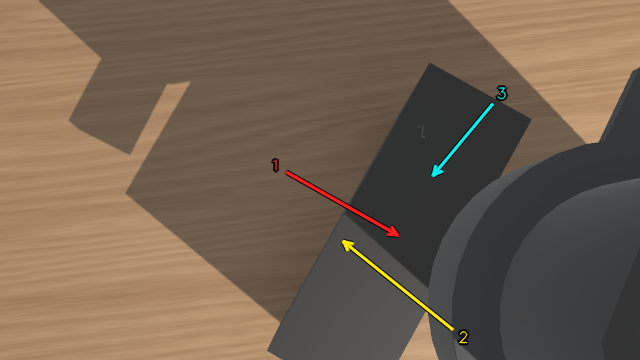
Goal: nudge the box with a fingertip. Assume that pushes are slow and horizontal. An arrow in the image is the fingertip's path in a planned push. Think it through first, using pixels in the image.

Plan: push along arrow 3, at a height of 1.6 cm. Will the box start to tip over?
Center of mass: [388, 235]
Path: [492, 104] to [433, 174]
The push is 1.6 cm up, and the edge of the base is 6.0 cm past the center of mass.
Tipping takes table friction over about 3.8, and most tables have less.
Answer: No.
